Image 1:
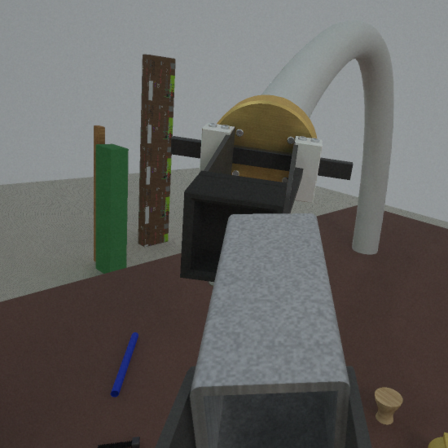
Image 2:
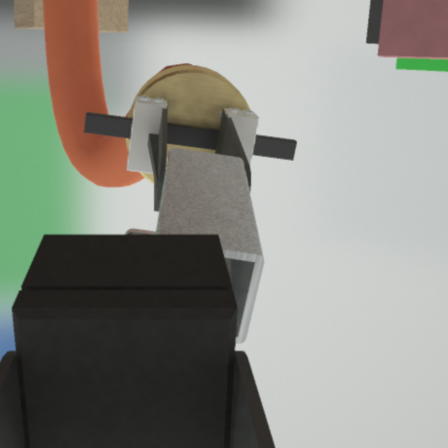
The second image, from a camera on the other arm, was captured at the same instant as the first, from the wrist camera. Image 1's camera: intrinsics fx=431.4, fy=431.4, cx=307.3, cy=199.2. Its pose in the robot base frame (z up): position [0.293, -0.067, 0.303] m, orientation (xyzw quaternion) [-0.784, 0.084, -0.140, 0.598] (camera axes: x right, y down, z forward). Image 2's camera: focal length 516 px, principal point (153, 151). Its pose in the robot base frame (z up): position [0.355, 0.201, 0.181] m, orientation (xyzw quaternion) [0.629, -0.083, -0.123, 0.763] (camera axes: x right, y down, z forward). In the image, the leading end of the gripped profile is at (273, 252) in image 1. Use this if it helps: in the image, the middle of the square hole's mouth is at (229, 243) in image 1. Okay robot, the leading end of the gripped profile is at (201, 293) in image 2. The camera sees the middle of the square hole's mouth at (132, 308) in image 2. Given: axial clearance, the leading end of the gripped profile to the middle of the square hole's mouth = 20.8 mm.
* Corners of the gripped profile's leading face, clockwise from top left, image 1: (227, 214), (317, 213), (314, 286), (232, 288)
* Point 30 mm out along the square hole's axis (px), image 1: (214, 283)
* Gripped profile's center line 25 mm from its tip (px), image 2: (201, 246)
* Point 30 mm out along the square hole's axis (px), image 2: (136, 246)
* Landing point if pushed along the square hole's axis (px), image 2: (208, 343)
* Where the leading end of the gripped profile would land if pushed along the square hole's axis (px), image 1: (277, 227)

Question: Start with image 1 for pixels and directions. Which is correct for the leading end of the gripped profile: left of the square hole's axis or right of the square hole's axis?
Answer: Right

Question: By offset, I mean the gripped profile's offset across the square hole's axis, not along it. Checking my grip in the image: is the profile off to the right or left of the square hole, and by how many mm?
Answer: Right, 16.5 mm

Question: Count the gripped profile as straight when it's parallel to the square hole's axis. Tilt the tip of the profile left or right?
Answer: Right

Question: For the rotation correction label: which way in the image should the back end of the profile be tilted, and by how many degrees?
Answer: Left, 5°

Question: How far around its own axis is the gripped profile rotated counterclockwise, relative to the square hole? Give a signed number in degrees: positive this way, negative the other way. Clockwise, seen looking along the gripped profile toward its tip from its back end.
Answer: 7

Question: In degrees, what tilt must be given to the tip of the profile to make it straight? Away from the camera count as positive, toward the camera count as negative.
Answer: +2°

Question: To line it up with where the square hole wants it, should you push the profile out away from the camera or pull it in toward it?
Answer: Push out

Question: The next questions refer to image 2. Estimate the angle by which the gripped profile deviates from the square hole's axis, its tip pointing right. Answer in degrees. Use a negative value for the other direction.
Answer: -5

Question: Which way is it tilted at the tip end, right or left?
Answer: left
